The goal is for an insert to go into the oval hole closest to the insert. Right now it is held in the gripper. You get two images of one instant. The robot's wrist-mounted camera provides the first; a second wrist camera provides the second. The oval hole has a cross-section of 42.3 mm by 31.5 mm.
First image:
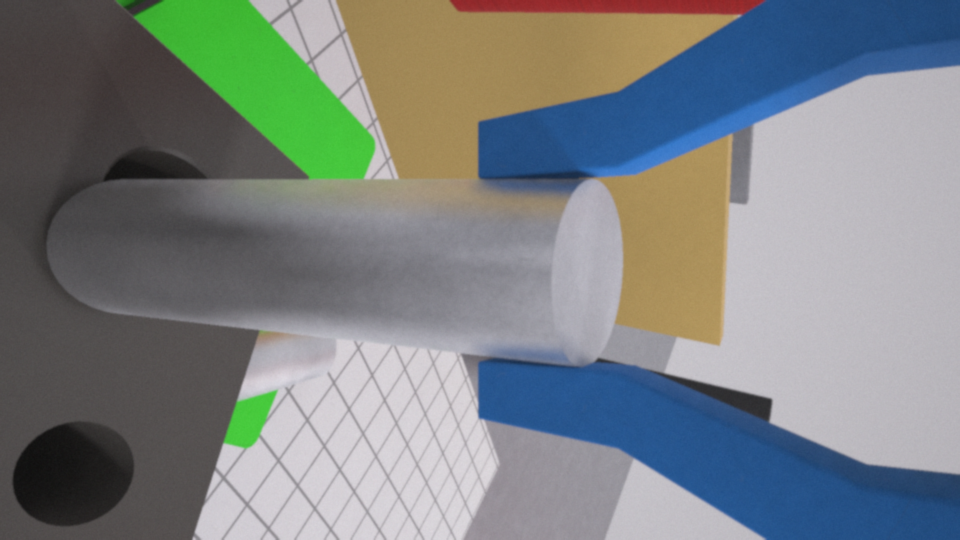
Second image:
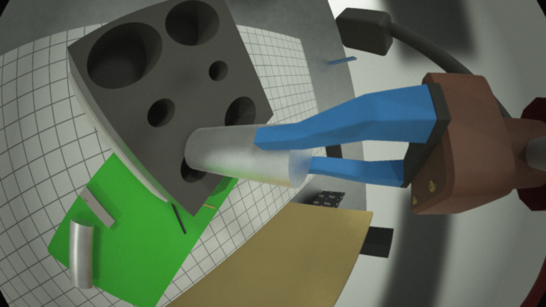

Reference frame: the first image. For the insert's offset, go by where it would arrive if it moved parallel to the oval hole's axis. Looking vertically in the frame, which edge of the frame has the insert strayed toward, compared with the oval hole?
The bottom edge

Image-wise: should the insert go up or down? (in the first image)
Up

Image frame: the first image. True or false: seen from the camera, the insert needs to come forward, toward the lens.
False

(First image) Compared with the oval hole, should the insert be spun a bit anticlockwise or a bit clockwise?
clockwise

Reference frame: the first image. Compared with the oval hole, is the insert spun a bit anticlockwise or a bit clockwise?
anticlockwise
